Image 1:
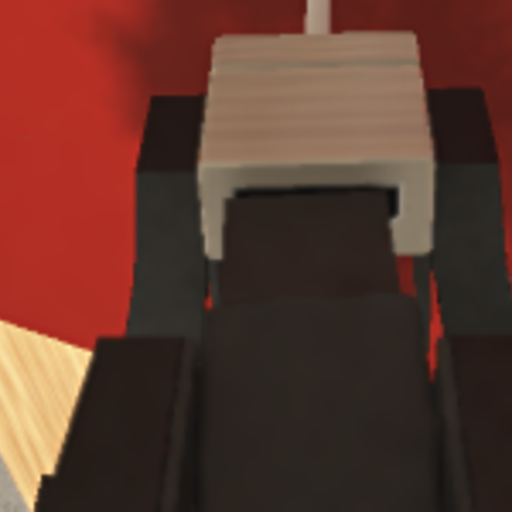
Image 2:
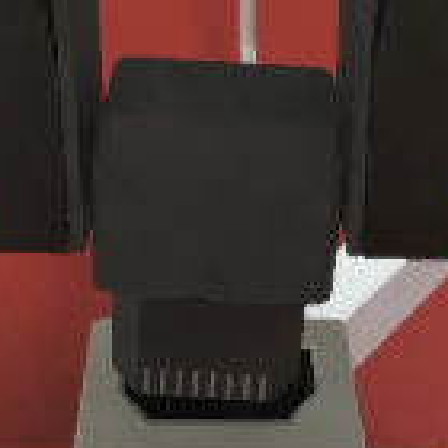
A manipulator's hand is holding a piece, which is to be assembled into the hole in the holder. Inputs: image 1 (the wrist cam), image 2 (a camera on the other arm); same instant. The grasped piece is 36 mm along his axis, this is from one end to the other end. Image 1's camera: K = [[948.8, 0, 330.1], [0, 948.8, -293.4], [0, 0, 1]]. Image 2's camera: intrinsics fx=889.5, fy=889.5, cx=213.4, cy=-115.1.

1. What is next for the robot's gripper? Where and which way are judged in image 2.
Swing the piece's rear end 3° to the left, pivoting on its leading end. Move the piece 0.16 cm to the right and 0.09 cm nearer to the camera. Then push it straight in.
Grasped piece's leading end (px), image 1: (305,216)
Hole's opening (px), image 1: (317,211)
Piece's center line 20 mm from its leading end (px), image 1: (313,375)
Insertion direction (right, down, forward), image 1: [-0.02, -0.39, 0.92]
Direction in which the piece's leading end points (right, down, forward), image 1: [-0.07, -0.36, 0.93]
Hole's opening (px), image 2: (219,382)
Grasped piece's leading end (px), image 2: (204,367)
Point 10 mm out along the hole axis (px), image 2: (219,315)
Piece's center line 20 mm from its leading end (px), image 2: (214,222)
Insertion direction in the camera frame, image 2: [0.00, 0.92, 0.39]
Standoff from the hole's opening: 0.13 cm
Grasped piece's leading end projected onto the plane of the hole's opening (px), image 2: (204,375)
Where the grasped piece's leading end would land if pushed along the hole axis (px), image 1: (305,207)
